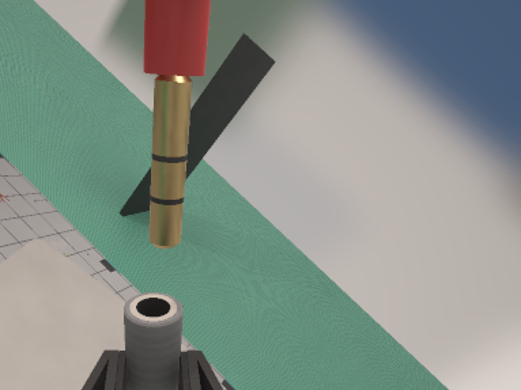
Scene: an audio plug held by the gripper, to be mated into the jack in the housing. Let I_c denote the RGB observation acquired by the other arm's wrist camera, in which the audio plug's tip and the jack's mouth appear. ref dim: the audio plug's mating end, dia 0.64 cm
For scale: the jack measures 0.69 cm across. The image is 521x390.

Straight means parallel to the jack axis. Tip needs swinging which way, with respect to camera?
Away from the camera.

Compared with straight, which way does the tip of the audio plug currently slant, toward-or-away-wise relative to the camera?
Toward the camera

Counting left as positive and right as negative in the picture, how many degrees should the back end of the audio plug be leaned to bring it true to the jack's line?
1.8°

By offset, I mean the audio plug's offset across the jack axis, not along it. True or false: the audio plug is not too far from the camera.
False

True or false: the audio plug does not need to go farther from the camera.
True
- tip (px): (164, 244)
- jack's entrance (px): (153, 307)
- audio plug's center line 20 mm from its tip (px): (170, 138)
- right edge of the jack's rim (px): (170, 307)
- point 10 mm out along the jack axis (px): (153, 262)
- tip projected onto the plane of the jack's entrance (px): (163, 286)
